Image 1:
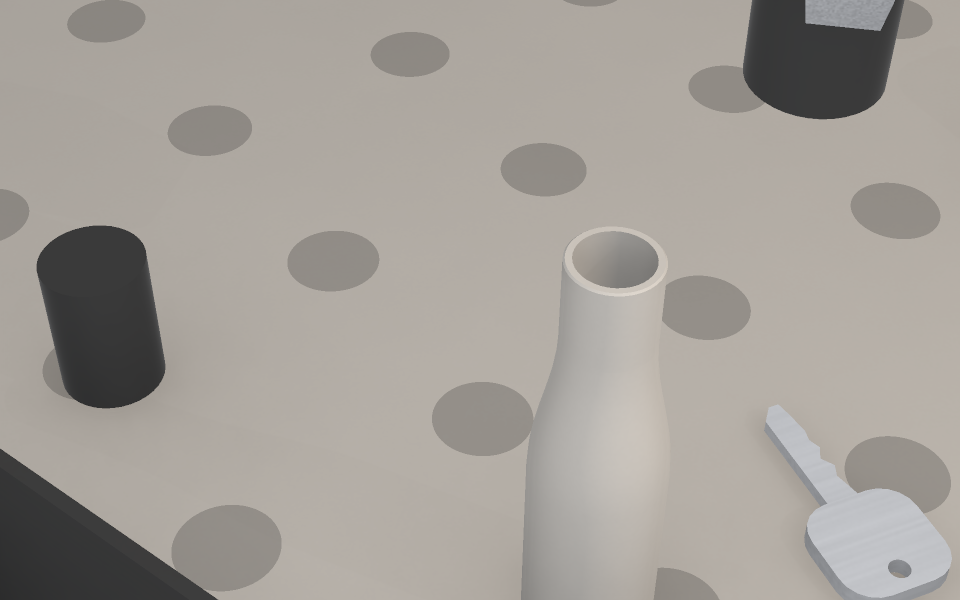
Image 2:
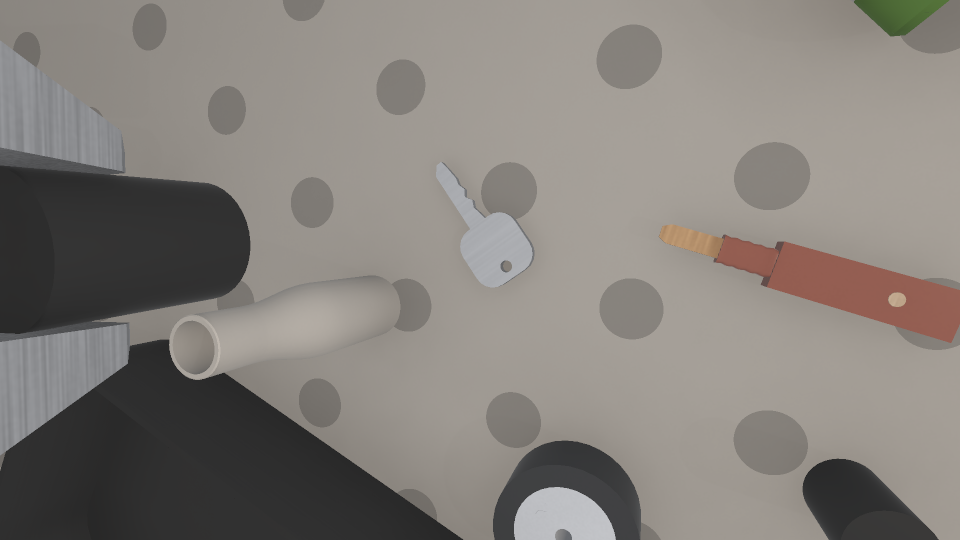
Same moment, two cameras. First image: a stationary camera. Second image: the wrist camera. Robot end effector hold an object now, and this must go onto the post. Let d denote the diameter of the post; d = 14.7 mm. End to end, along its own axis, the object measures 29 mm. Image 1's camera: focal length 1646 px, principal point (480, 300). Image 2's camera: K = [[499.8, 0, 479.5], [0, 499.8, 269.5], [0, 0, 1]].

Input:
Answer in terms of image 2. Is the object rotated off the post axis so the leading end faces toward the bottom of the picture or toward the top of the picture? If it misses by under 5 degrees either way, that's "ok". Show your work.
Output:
Leading end at (204, 241)
20 mm back along its center line: (80, 247)
If it were straight, that would be at (79, 240)
The difference has a component of 6.4 px toward the bottom of the picture
At about 7.52 px/mm, that's 6.4 / 7.52 = 0.9 mm
Its tail end leans asin(0.9 / 20) = 3° that way, so its leading end points toward the top of the picture
Final answer: ok

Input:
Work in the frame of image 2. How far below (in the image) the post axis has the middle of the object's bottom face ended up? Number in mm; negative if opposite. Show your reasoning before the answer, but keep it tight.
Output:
Leading end at (204, 241), post at (193, 347)
Gap along the axis ≈ 18.2 mm
Pushed straight on, it lands at (278, 241)
Its miss has a component of 93.8 px toward the top of the picture
Scale that way ≈ 4.67 px/mm
Offset = 93.8 / 4.67 = 20.1 mm
Final answer: -20.1

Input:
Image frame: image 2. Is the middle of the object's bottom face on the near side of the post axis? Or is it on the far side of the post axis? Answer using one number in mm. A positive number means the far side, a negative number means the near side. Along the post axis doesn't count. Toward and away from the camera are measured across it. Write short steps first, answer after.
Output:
Image 2: leading end at (204, 241), post at (193, 347)
Image 1: leading end at (813, 75), post at (615, 259)
Let g be the gap along the axis, d the offset away from image 2's camera, and s the offset downward in image 2
s ≈ -20.1 mm
In image 2 it looks -5.0 mm out along the axis: 0.75 g + 0.65 d + 0.07 s = -5.0
In image 1 it looks 25.5 mm across the axis (right is positive): -1.0 d + 0.05 s = 25.5
Solving: g = 18.2 mm, d = -26.5 mm
Final answer: -26.5

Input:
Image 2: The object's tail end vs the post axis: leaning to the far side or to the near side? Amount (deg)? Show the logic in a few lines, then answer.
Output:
If it were straight, the object would be seen about 47° from end-on
It's seen about 47° from end-on
Its tail end leans 47 - 47 = 0°
Final answer: 0 degrees
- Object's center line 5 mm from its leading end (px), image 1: (819, 46)
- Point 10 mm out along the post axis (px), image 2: (151, 357)
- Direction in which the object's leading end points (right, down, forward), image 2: [0.31, -0.09, 0.95]
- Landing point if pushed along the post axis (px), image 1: (796, 177)
